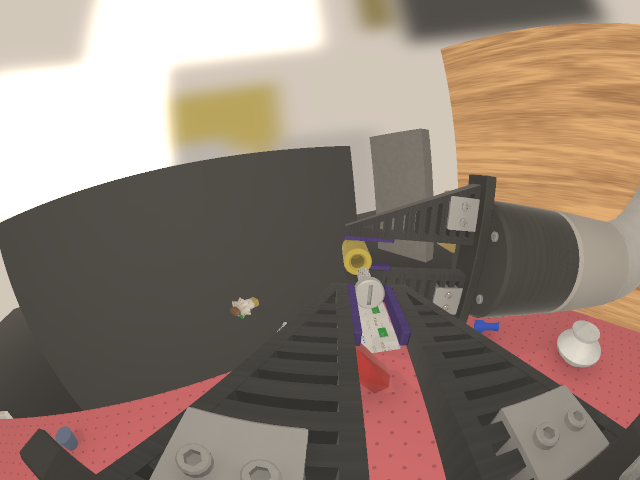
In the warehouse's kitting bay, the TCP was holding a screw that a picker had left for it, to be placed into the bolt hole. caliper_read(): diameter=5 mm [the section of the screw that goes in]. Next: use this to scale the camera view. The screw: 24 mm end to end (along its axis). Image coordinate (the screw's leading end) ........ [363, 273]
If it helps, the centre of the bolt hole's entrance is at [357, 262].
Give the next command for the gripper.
Tilt the screw's rear end 7 degrees away from the camera, pivoting on its leading end. Shift the screw 0.9 mm left and 1.6 mm away from the camera. Then push it straight in.
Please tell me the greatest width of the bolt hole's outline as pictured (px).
14
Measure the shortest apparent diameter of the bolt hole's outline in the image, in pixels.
13
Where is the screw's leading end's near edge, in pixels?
[361, 267]
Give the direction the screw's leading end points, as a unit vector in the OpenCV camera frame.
[0.08, -0.15, 0.98]
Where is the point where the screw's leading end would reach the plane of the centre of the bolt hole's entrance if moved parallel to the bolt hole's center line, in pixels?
[358, 258]
